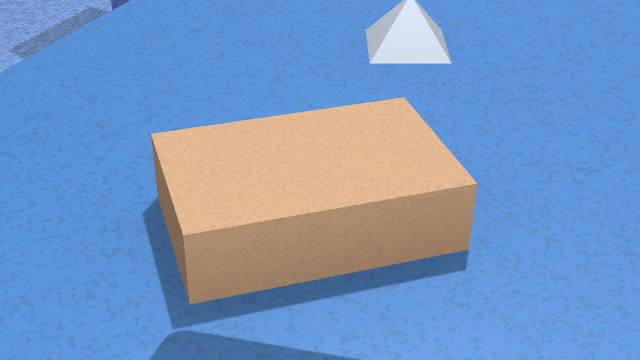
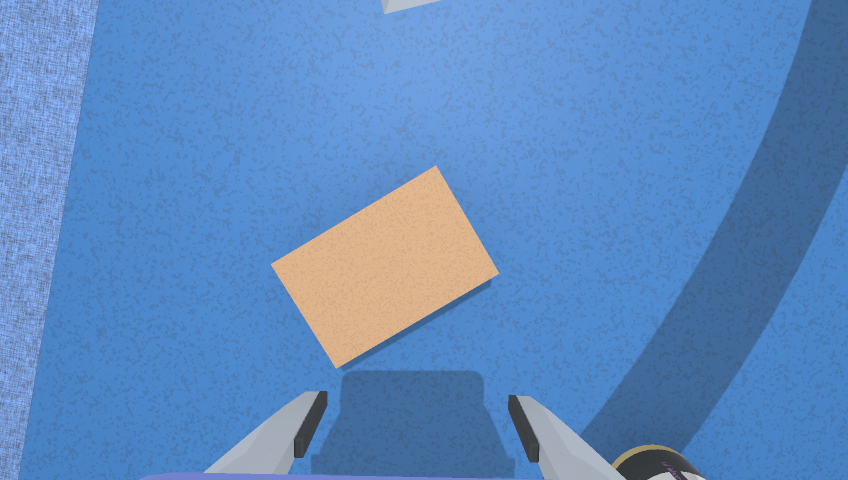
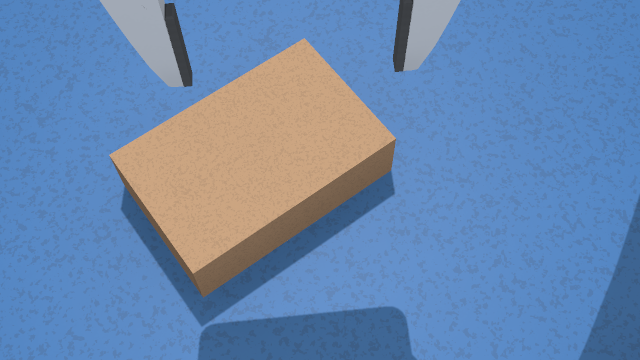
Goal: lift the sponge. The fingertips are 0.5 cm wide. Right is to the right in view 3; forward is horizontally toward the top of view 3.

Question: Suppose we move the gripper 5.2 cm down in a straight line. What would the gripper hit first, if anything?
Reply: Nothing
